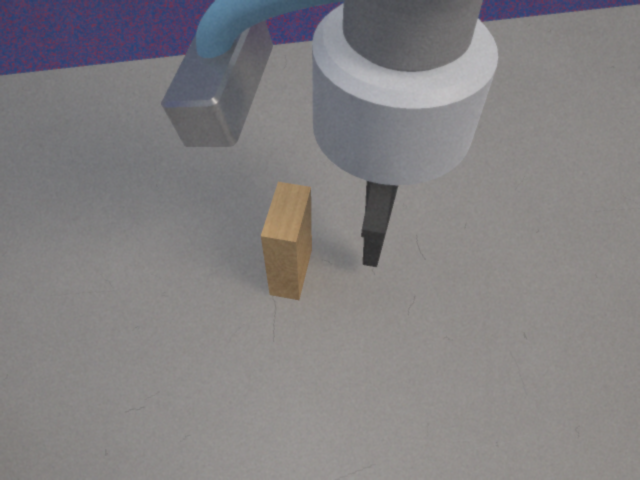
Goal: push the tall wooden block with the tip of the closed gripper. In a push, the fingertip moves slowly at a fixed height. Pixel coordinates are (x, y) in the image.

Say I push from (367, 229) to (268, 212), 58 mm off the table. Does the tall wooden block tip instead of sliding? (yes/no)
yes
